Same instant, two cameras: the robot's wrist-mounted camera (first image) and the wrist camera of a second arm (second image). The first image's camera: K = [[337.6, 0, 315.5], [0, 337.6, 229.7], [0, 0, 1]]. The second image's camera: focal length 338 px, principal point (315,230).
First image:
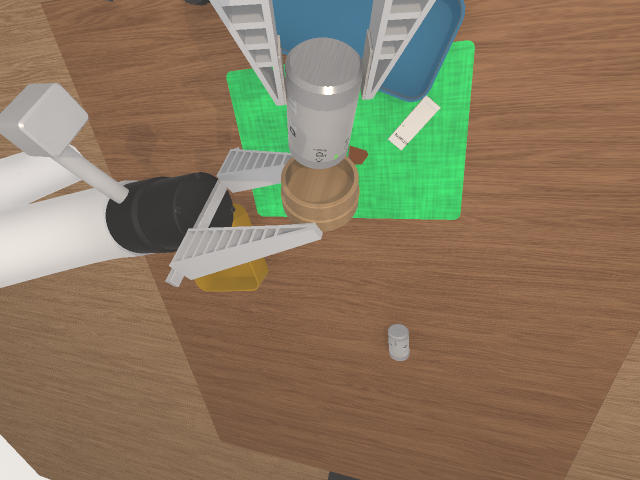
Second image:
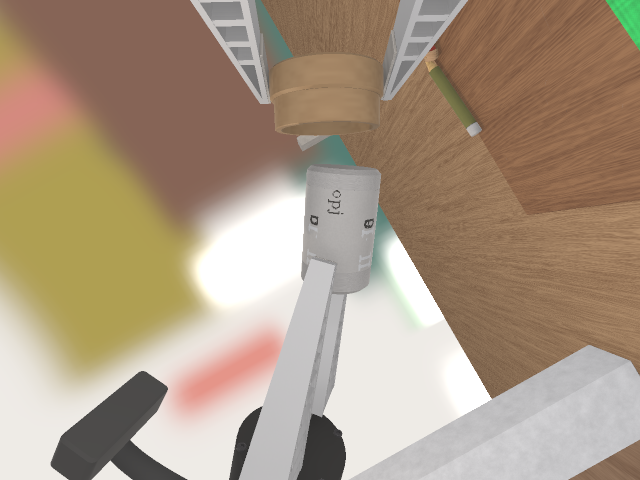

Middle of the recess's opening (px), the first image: (319,176)
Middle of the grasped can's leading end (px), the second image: (344,166)
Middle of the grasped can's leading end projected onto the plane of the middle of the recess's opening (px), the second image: (343,128)
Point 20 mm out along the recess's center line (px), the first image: (319,151)
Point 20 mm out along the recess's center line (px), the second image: (328,175)
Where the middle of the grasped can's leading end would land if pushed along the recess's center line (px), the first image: (318,166)
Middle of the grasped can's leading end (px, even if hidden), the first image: (318,146)
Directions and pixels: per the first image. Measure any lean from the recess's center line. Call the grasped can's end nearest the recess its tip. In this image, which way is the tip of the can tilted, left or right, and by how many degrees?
Left, 4 degrees
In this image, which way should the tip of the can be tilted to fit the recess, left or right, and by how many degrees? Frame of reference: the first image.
Right, 4 degrees
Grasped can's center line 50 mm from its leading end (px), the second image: (335,271)
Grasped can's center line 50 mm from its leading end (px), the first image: (324,71)
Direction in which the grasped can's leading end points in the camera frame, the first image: [-0.04, 0.42, 0.91]
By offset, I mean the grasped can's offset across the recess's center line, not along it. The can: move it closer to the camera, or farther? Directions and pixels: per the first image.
Closer
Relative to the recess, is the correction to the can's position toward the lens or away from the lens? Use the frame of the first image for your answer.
Toward the lens
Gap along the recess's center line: 16.6 mm
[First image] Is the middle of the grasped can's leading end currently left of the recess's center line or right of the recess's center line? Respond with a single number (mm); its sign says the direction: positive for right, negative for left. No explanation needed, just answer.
-0.3
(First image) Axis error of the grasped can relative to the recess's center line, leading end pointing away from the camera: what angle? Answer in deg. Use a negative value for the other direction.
7
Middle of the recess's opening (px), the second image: (327,129)
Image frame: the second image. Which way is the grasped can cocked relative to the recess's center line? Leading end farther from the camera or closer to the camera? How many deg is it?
Closer, 5°
